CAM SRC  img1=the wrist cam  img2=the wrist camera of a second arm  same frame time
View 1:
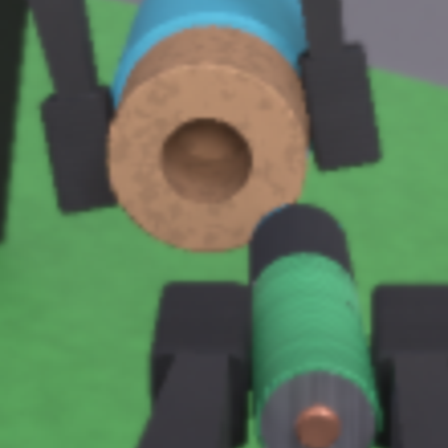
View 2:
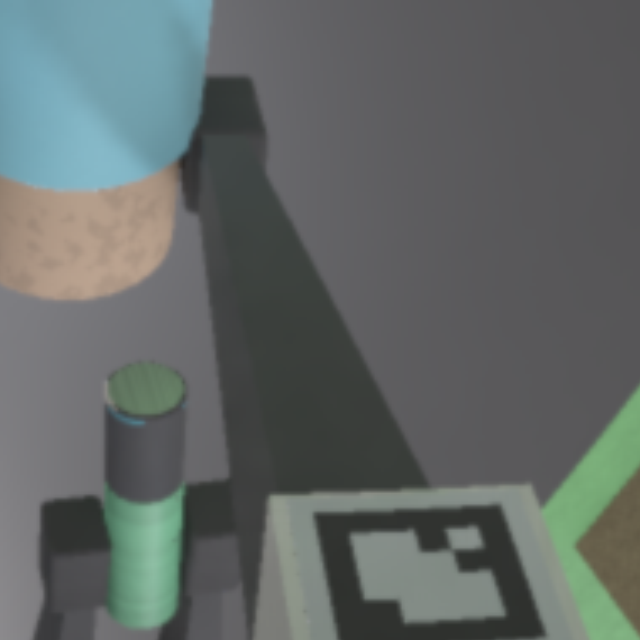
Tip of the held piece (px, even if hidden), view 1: [298, 249]
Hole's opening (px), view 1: [206, 161]
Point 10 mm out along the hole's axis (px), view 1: [201, 192]
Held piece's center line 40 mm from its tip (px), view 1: [315, 404]
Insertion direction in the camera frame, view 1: [-0.02, -0.36, 0.93]
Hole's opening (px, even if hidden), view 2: [64, 226]
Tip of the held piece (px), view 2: [145, 388]
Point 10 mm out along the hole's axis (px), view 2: [61, 290]
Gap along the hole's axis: 28.0 mm
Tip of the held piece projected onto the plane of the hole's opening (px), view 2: [163, 223]
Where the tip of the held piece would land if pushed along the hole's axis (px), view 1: [300, 155]
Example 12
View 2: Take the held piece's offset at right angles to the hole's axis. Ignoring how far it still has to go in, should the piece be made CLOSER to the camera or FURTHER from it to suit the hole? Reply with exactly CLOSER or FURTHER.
CLOSER
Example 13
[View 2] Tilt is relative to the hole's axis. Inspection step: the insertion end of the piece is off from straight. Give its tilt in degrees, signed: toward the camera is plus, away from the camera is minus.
-4°
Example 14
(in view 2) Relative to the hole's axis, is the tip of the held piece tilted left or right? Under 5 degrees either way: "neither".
neither
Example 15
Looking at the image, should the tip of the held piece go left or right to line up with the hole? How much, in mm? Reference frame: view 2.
Left, 11.1 mm
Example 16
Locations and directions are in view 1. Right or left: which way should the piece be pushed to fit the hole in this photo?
It should be pushed to the left.
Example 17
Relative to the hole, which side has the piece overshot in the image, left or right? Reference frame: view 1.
Right
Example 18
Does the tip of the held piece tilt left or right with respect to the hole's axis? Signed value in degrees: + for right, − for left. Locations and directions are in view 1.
-2
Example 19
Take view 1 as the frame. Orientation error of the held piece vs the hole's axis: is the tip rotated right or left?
Left
